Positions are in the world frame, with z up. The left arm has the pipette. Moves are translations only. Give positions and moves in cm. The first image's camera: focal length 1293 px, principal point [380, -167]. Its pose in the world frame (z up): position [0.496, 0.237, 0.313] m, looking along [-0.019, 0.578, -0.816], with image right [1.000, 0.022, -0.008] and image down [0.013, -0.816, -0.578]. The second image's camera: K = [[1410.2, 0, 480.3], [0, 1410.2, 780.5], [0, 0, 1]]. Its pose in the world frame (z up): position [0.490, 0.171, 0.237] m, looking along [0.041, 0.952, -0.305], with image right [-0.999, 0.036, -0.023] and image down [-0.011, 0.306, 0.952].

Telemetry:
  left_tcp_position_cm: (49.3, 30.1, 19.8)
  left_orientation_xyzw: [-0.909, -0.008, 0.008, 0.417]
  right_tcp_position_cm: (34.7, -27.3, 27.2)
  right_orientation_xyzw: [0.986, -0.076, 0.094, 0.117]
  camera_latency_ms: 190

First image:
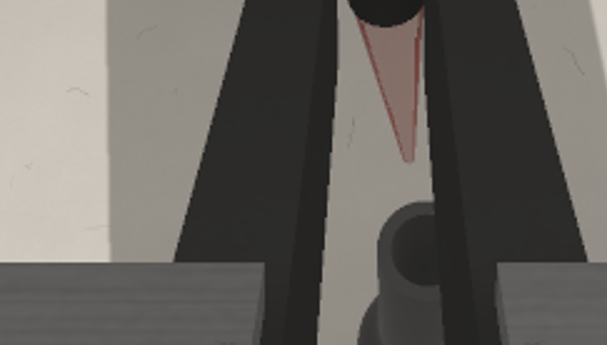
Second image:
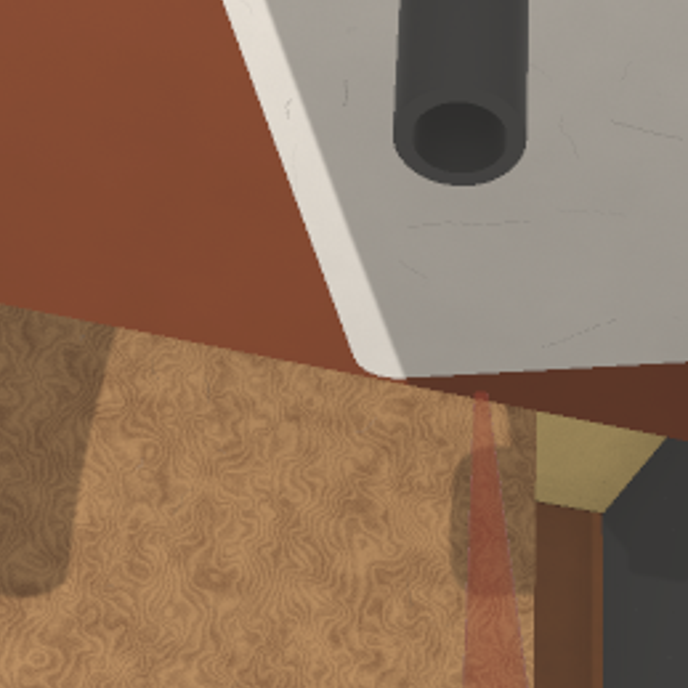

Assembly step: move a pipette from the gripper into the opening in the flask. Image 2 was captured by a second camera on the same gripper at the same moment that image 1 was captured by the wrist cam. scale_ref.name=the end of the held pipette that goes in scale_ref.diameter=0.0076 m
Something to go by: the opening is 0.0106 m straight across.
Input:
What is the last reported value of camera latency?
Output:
190 ms

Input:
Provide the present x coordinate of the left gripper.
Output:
49.3
